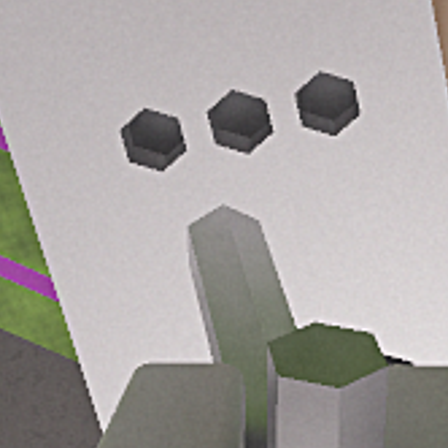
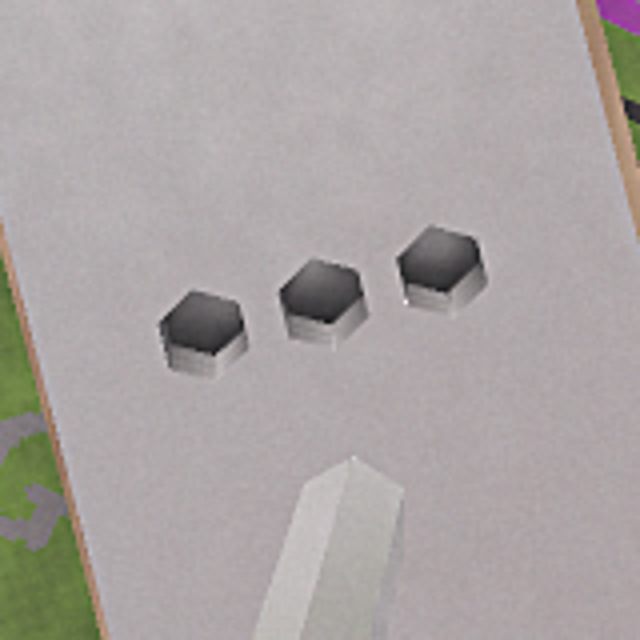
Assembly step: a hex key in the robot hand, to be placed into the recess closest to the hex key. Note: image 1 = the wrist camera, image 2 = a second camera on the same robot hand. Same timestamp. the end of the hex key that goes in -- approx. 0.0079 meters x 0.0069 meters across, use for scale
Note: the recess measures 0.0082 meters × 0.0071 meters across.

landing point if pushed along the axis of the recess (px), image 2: (325, 312)
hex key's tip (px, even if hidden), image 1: (223, 239)

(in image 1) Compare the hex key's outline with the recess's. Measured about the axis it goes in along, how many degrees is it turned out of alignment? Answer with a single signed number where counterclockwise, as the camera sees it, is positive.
-13 degrees
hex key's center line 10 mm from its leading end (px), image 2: (337, 577)
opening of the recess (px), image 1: (240, 122)
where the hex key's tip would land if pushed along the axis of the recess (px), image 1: (238, 116)
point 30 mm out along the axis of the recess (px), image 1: (227, 224)
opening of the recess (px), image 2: (323, 304)
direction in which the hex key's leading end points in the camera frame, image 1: [-0.22, -0.49, 0.85]

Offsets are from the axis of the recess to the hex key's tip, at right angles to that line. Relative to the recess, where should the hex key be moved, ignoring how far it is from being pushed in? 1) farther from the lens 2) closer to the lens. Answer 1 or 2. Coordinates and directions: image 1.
1

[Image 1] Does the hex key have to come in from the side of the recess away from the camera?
No
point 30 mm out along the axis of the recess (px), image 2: (347, 465)
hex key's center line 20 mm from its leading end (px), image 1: (255, 347)

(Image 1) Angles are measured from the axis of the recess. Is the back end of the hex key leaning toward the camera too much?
No

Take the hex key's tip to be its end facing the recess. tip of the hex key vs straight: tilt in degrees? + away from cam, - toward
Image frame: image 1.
-2°
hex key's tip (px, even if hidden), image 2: (355, 512)
